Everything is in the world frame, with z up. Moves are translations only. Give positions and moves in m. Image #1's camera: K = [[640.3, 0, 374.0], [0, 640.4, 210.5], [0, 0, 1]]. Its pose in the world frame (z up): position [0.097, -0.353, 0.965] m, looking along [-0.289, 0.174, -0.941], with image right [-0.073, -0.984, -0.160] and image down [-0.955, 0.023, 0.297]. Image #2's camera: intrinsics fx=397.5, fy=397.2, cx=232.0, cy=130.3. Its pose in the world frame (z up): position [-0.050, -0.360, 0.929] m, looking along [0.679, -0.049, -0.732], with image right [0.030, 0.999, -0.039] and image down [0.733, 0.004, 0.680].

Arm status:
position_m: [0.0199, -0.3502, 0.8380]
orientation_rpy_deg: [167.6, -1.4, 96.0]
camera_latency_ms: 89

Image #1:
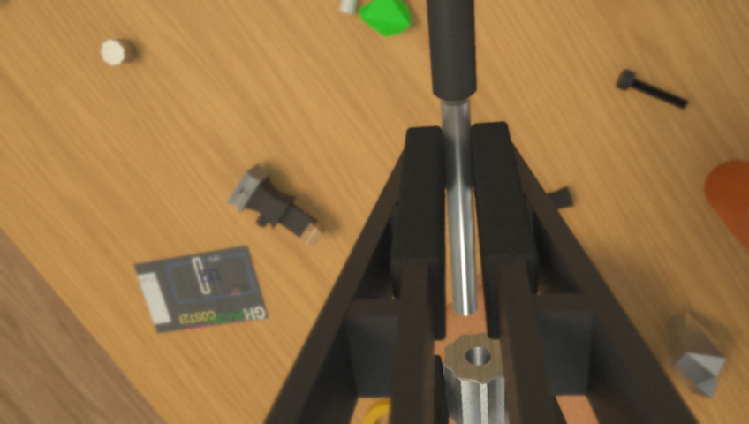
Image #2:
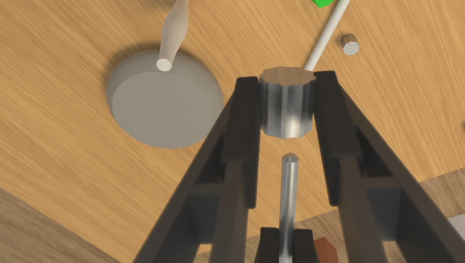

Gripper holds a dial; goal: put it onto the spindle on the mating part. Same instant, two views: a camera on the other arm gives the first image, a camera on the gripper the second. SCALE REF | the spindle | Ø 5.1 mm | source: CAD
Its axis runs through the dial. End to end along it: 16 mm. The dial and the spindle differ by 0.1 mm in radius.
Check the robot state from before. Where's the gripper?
[0.0199, -0.3502, 0.8380]

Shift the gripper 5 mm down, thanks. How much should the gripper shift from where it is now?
[0.0000, 0.0000, -0.0050]

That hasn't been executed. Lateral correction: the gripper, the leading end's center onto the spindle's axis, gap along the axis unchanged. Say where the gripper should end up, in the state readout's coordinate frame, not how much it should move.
[0.0204, -0.3479, 0.8361]
